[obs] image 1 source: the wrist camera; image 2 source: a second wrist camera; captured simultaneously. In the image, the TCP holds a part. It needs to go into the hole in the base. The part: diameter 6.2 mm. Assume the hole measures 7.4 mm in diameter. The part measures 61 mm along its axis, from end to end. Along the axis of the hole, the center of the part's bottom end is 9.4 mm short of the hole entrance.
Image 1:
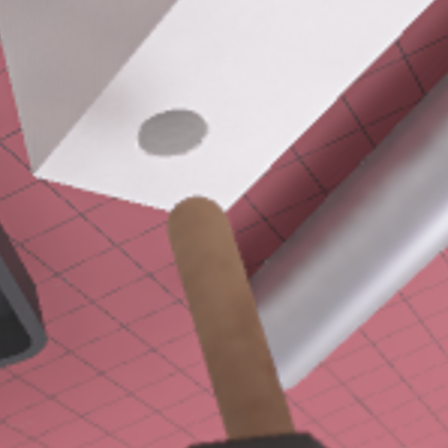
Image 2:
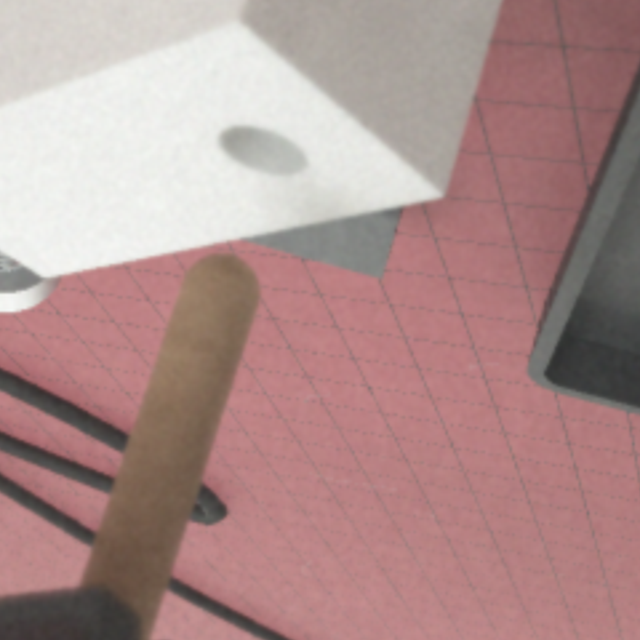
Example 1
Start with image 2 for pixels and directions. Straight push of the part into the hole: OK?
Yes. It's lined up and straight, so push it straight in.
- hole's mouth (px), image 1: [172, 134]
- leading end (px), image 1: [190, 203]
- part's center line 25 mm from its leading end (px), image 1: [255, 413]
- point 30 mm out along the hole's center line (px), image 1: [245, 374]
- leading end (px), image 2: [232, 258]
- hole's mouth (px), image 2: [262, 152]
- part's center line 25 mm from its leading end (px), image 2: [134, 551]
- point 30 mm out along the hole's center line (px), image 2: [149, 495]
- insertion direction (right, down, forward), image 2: [0.29, -0.92, 0.27]
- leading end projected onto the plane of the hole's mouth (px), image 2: [265, 156]
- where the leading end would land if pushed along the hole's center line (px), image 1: [169, 133]
